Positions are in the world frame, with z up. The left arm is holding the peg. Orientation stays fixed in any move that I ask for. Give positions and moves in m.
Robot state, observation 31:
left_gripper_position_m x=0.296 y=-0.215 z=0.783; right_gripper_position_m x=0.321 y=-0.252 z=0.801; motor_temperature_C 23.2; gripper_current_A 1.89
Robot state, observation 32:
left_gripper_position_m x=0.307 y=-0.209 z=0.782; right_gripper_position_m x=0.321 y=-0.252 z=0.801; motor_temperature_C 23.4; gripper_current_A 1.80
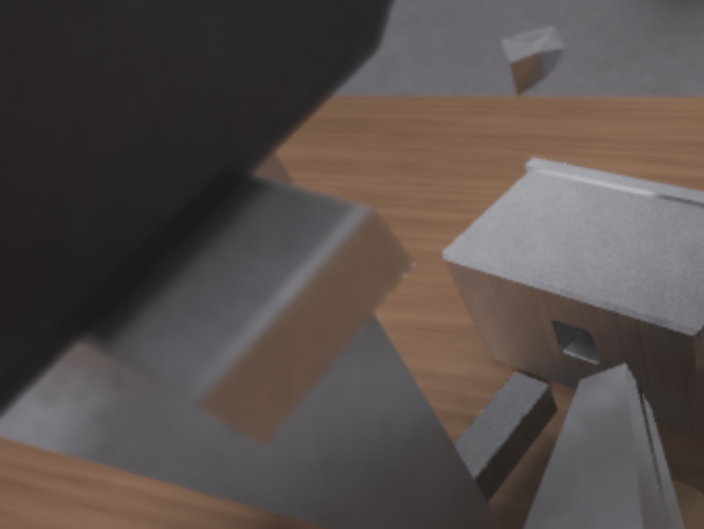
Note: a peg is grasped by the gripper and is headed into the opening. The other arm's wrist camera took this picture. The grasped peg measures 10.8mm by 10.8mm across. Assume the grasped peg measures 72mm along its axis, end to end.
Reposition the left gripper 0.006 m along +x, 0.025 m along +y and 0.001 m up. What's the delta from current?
x=0.006 y=0.025 z=0.001
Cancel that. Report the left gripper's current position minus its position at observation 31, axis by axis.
x=0.011 y=0.006 z=-0.001
